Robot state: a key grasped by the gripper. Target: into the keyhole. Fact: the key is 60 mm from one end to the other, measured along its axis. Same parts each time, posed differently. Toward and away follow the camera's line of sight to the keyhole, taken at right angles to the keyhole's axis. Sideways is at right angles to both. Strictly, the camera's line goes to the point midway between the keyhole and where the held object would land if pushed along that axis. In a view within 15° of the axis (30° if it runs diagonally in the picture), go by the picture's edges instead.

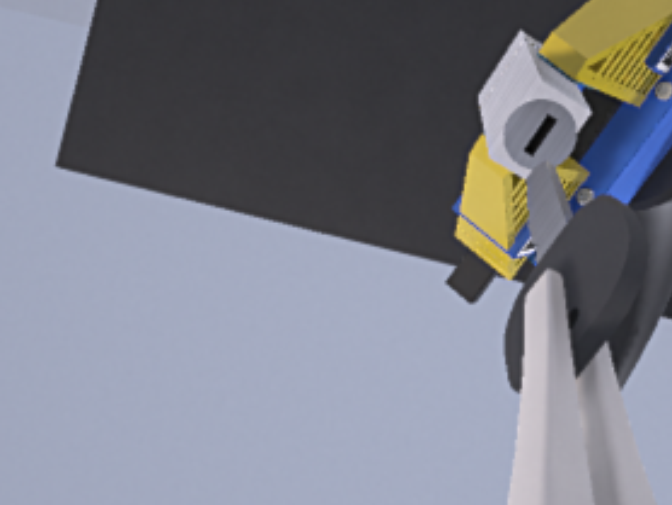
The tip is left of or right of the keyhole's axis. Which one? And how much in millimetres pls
left, 3.4 mm
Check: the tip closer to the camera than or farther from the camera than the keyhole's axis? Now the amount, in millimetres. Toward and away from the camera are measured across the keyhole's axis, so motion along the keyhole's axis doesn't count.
farther, 0.8 mm
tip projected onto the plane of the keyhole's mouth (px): (525, 144)

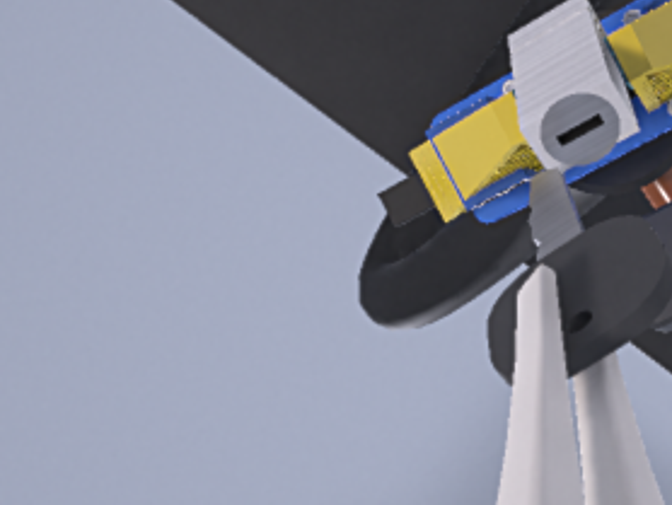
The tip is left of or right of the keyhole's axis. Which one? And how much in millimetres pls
left, 8.9 mm
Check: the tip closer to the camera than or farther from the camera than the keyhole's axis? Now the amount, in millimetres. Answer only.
farther, 5.7 mm
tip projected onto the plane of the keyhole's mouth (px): (537, 166)

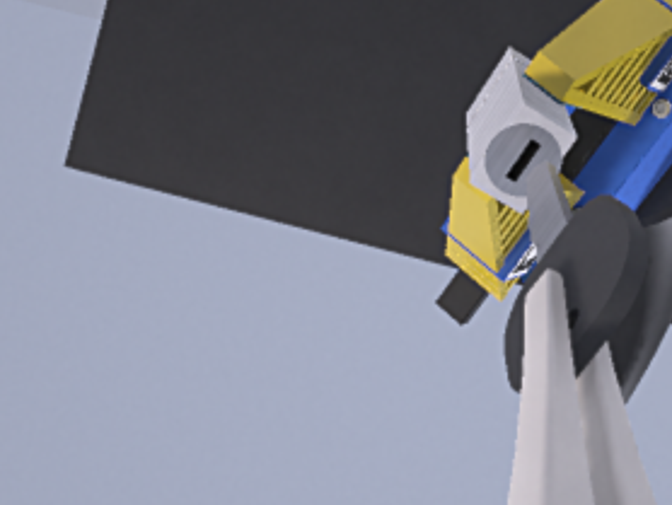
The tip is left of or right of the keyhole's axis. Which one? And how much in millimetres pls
right, 1.4 mm
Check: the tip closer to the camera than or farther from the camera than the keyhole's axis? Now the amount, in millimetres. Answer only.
farther, 0.5 mm
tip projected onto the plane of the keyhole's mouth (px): (531, 161)

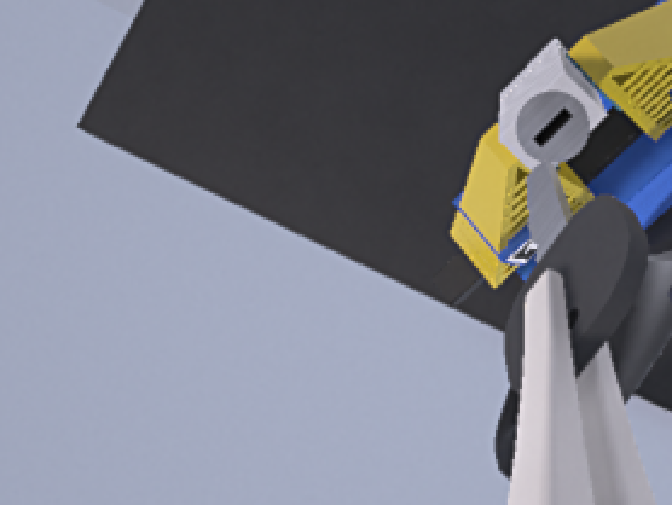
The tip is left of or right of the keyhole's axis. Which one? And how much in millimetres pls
left, 3.9 mm
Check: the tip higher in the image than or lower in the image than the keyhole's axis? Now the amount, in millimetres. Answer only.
lower, 4.4 mm
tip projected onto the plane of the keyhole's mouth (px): (532, 149)

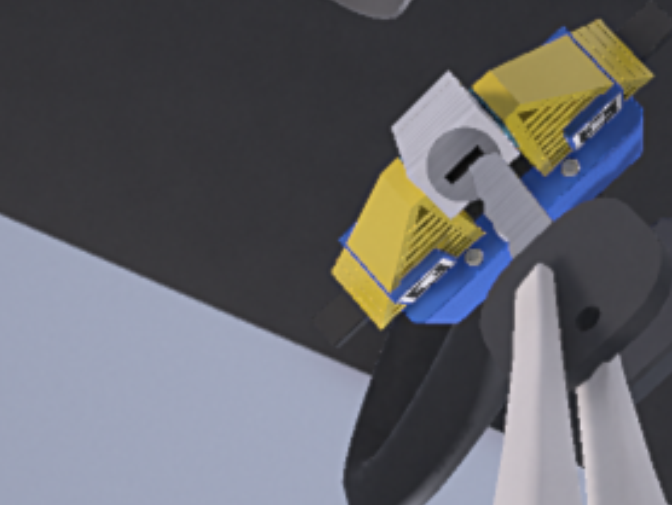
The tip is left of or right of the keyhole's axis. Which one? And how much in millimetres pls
right, 2.0 mm
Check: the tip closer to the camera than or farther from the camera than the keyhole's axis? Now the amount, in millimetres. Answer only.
closer, 1.8 mm
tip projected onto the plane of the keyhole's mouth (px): (469, 152)
